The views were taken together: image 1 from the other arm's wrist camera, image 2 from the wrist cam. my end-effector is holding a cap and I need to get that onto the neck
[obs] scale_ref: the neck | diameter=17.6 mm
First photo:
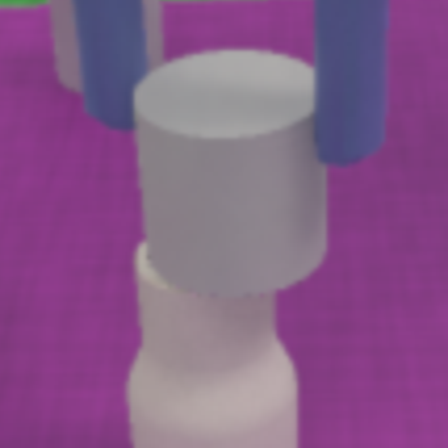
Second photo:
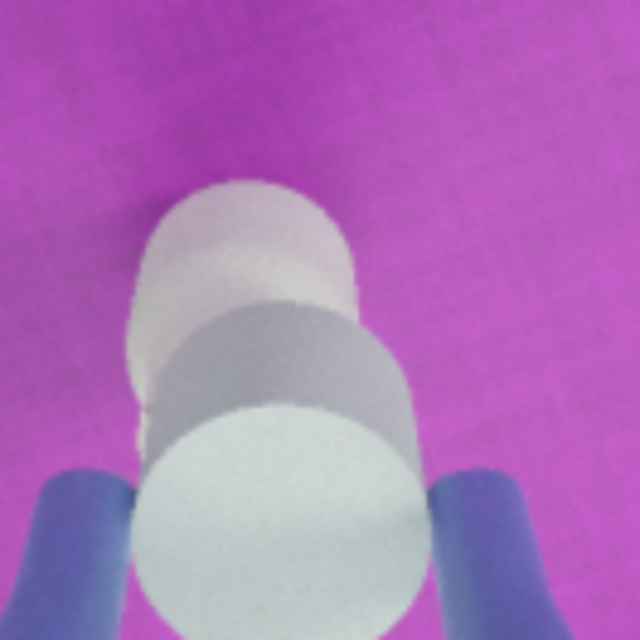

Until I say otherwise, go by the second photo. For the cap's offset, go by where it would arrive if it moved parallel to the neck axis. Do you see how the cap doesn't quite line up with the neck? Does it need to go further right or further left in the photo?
It needs to go further left.
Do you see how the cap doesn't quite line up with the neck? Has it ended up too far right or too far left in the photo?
It's ended up too far right.
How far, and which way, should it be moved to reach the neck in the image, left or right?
4 mm left
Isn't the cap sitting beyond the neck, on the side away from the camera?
No
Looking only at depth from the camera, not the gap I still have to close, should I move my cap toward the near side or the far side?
Toward the far side.
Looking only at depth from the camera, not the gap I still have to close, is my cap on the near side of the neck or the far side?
It's on the near side.
